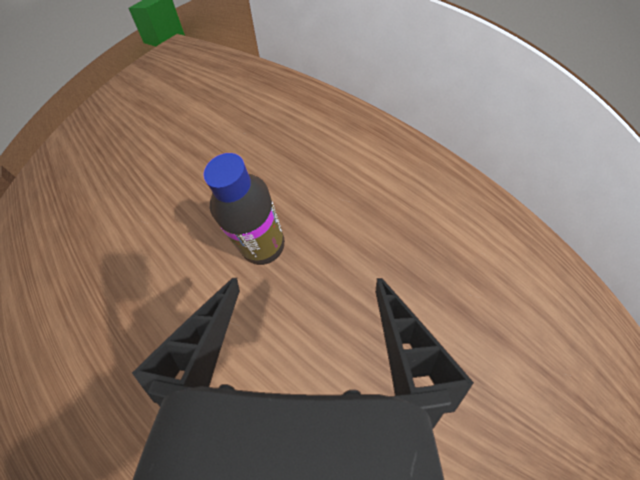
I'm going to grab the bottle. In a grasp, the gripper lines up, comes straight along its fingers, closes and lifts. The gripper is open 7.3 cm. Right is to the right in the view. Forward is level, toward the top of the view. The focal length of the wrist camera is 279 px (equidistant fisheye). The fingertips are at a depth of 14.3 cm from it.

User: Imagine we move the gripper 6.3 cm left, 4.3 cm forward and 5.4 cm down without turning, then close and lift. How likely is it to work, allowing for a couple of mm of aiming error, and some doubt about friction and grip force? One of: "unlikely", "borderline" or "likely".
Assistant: unlikely

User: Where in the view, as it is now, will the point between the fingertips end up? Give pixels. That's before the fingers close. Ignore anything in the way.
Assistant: (231, 247)

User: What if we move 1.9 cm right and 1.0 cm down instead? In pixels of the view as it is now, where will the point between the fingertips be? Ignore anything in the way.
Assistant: (342, 289)

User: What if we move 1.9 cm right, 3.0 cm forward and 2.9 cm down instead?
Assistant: (339, 250)

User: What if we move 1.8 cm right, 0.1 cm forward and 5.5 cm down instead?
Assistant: (336, 302)

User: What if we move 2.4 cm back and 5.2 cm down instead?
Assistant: (310, 336)
